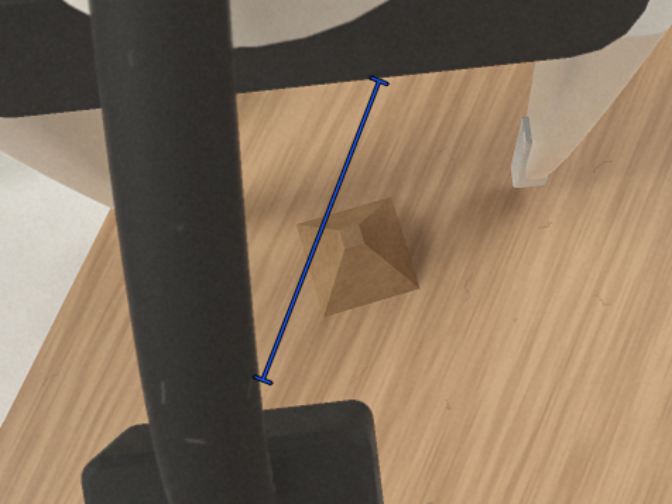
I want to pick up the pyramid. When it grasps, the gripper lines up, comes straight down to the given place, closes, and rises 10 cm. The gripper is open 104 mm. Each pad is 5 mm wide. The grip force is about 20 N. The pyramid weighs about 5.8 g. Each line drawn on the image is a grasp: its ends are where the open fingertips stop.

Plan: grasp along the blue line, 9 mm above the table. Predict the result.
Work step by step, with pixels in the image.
Open fingertips: (262, 379) and (379, 80)
Way in: clear.
The fingers overlap it by 6 mm from their tips.
They meet a corner or a slope.
That's too steep for friction to hold.
Answer: It slips out of the fingers as they lift.
